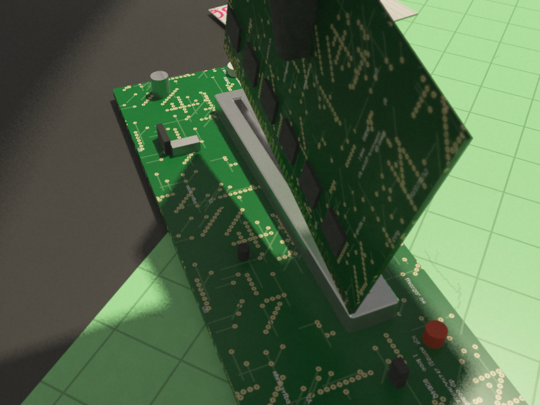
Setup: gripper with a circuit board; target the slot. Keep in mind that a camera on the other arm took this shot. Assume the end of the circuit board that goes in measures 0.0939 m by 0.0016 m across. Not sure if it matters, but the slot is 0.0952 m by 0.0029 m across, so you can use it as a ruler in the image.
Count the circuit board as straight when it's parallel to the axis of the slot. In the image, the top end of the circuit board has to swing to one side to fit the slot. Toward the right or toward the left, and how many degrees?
Toward the left, 7.3°
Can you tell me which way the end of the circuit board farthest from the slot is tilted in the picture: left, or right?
Right
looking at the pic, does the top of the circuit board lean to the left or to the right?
right
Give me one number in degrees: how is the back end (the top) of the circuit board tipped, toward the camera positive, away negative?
+13.7°
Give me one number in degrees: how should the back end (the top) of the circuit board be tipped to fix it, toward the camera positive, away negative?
-13.7°
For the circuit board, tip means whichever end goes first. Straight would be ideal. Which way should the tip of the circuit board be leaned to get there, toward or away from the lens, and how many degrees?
Toward the lens, 13.7°
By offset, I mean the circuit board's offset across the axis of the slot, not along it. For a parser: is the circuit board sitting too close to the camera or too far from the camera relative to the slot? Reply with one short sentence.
It is too close to the camera.
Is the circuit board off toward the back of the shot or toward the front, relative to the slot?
Toward the front
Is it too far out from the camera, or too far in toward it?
Too far in toward the camera, 11 mm.
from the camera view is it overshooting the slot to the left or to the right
to the left
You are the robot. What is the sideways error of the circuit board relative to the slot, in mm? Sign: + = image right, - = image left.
-3 mm
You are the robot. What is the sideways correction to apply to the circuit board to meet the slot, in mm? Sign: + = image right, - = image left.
+3 mm
